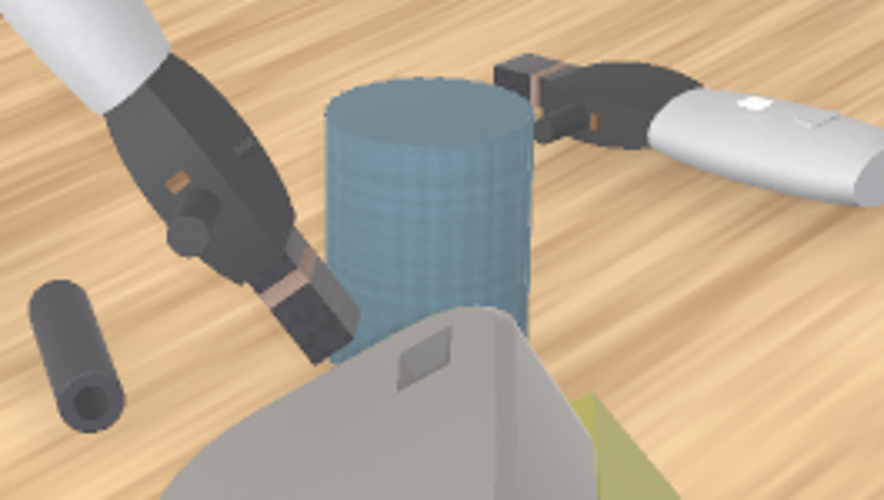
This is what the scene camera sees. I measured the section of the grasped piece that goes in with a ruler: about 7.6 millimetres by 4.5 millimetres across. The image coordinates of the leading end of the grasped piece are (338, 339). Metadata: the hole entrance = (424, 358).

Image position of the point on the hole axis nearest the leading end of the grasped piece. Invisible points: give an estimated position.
(392, 311)
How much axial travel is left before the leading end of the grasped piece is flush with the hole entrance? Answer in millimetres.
5.5 mm
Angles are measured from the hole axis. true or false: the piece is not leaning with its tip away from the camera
true
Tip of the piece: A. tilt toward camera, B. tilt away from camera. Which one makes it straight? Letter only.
B
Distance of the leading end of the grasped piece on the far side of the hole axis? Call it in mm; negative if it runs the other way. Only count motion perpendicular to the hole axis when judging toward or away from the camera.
2.0
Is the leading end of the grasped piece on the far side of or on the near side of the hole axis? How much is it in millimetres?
far side, 2.0 mm
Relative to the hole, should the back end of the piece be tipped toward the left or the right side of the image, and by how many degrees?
Toward the right side, 4 degrees
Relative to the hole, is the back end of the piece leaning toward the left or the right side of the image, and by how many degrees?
Toward the left side, 4 degrees
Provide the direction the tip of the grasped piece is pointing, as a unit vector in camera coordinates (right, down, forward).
[0.62, 0.76, 0.19]
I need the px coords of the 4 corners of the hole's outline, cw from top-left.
(399, 353), (451, 324), (450, 363), (396, 392)
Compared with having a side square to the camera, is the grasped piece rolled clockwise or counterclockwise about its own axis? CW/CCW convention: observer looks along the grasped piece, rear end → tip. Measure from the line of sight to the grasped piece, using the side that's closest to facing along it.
clockwise
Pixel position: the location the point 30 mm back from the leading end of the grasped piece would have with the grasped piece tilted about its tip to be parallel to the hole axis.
(155, 71)
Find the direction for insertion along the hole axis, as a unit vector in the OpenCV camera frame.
[0.55, 0.78, 0.29]
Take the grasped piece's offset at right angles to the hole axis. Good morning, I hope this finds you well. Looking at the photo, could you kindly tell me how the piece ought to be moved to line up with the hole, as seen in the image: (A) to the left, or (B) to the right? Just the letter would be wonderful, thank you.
B
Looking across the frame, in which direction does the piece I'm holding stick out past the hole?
To the left.
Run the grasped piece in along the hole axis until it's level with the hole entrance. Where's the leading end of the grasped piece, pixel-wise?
(370, 385)
